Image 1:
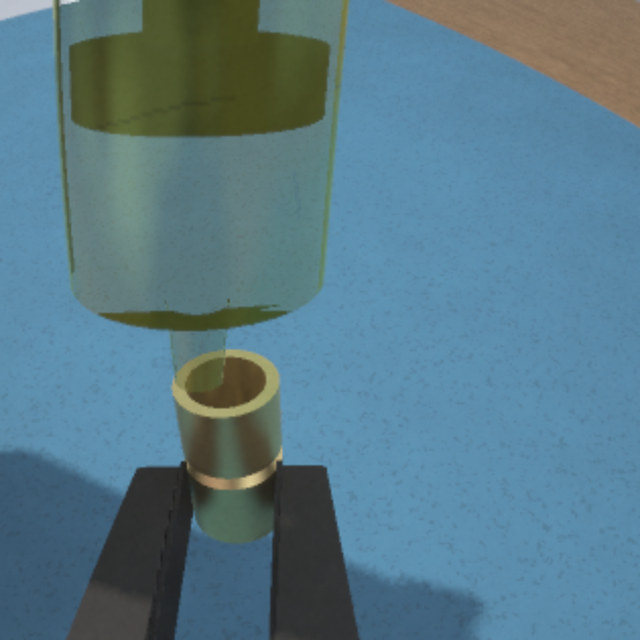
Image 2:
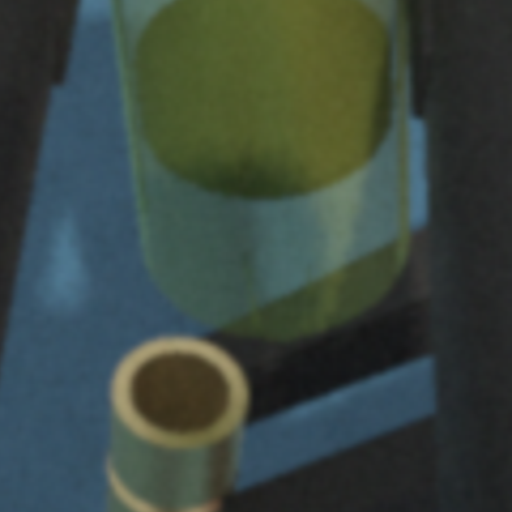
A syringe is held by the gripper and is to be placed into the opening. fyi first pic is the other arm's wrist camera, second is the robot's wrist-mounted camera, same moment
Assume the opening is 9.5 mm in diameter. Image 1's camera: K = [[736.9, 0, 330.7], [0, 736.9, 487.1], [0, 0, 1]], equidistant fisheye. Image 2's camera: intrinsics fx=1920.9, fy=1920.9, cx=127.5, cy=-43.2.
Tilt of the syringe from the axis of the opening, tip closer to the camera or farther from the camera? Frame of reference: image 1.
Closer
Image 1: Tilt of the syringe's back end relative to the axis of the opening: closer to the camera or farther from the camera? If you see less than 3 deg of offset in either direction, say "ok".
Farther
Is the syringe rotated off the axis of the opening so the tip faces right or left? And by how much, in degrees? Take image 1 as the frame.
5.0 deg left
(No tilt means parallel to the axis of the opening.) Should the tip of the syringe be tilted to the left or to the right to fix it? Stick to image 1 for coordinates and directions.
The tip should be tilted to the right.
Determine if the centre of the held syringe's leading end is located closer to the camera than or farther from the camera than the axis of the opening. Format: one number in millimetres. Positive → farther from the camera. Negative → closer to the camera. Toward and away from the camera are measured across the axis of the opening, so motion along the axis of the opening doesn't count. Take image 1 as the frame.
-8.8
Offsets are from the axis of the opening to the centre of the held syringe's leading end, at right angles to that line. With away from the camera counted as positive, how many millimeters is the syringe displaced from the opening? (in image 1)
-8.8 mm
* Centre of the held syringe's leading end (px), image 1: (199,379)
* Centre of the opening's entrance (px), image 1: (225,381)
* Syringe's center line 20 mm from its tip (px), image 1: (197,186)
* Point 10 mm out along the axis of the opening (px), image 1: (218,309)
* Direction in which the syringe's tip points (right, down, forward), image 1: [-0.08, 0.76, 0.65]
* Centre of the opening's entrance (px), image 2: (180,391)
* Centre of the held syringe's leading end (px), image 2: (281,321)
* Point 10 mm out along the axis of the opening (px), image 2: (186,322)
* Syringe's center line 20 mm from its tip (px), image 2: (270,167)
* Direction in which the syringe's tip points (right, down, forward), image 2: [0.10, 0.77, 0.63]
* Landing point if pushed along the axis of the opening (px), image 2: (274,374)
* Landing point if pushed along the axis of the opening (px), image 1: (206,435)
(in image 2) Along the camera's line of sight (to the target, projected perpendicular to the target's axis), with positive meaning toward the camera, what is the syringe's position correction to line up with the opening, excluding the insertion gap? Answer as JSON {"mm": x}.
{"mm": 3.4}
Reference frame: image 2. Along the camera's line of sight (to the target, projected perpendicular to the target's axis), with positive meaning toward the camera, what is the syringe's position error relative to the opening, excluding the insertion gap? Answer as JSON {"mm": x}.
{"mm": -3.4}
